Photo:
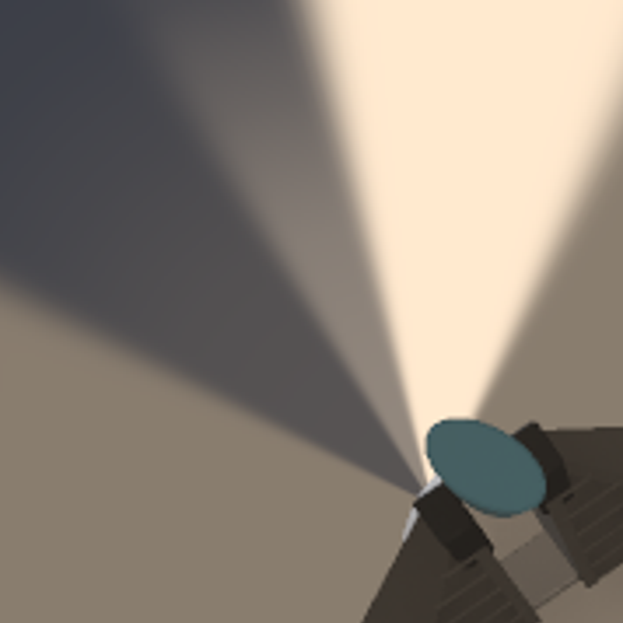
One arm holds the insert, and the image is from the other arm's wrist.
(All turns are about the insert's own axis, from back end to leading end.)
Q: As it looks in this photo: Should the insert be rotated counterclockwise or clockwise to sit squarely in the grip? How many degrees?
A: 29.5 degrees clockwise
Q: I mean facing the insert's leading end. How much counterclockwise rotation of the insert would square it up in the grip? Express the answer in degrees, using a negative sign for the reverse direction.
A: -29.5
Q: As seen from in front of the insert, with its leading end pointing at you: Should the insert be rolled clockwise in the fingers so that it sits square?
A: Yes
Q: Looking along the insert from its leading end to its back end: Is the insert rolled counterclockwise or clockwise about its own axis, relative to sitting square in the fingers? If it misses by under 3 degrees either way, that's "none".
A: Counterclockwise
